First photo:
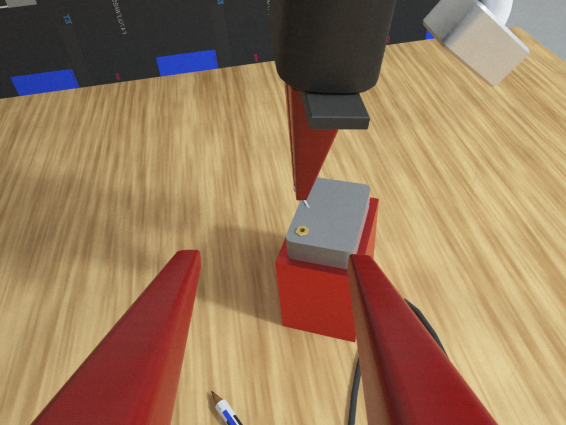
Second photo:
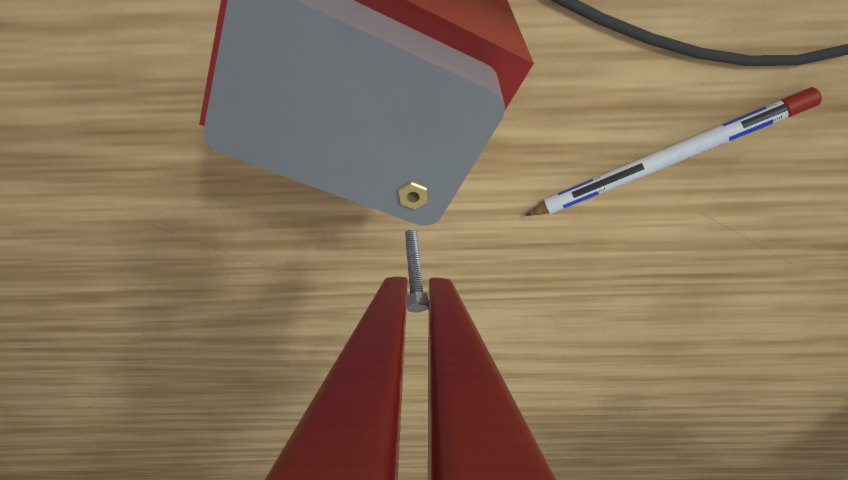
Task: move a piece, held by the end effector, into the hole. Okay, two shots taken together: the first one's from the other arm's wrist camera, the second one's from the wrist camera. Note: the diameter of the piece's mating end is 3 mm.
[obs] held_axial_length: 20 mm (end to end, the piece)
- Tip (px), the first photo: (307, 206)
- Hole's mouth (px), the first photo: (302, 230)
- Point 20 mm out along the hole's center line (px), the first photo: (300, 207)
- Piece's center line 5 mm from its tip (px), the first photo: (305, 201)
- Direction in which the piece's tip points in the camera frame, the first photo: [0.35, 0.57, 0.74]
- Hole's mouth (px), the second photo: (413, 197)
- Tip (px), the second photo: (410, 232)
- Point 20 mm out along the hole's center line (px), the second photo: (410, 245)
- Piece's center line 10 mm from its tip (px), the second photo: (414, 269)
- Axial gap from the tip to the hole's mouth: 19.9 mm
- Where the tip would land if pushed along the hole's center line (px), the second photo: (413, 184)
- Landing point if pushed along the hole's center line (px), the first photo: (308, 229)

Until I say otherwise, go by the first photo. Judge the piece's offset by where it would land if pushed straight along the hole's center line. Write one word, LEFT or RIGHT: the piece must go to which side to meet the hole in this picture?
LEFT

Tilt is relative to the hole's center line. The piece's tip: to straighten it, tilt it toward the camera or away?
Toward, by 9°.

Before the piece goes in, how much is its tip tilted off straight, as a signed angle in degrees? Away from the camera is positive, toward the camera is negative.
+9°

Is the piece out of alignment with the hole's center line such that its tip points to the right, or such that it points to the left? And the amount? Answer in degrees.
17° right

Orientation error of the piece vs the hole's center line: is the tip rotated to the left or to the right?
Right
